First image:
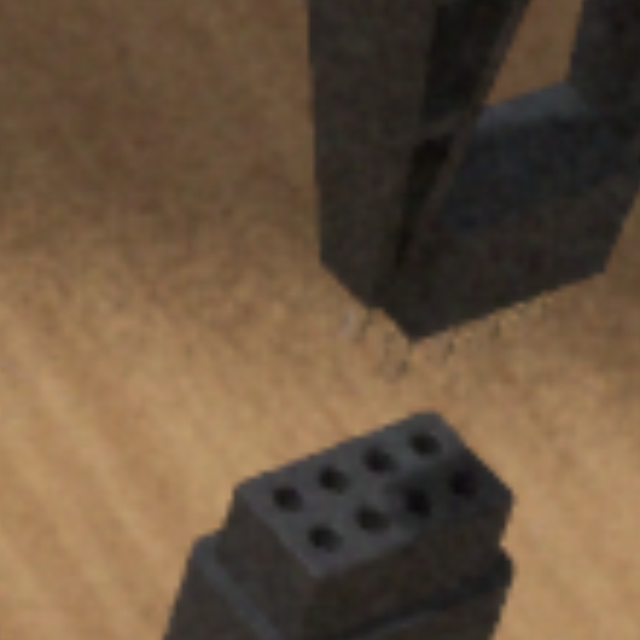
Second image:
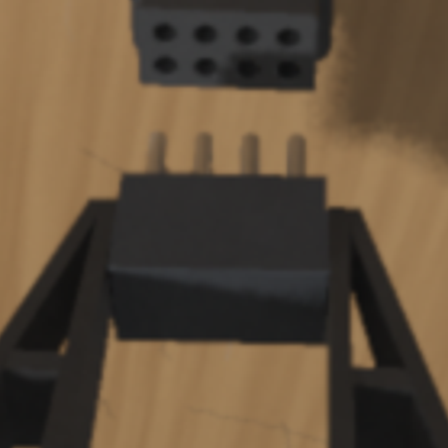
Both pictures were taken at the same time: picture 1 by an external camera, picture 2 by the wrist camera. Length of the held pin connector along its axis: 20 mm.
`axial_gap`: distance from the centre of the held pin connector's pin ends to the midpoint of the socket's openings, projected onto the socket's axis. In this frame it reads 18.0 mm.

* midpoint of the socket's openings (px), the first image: (377, 489)
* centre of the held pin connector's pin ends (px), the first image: (439, 328)
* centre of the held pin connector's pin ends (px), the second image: (227, 155)
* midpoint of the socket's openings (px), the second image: (226, 53)
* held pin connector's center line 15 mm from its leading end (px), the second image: (221, 265)
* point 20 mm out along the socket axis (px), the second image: (214, 168)
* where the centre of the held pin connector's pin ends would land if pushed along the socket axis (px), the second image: (237, 52)
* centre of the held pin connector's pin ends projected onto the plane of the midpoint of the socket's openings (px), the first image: (388, 483)
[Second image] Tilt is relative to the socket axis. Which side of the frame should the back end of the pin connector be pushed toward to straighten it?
Left
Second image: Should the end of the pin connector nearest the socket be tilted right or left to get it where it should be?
right
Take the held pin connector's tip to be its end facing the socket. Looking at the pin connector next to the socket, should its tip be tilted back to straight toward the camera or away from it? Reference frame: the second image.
Its tip should be tilted back away from the camera.
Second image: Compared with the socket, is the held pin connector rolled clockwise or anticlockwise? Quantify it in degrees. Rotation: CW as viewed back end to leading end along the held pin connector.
anticlockwise, 1°
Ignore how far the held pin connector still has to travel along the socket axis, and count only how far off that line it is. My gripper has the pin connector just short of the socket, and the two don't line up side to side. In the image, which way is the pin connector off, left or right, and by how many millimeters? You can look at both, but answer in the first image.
Right, 0.7 mm
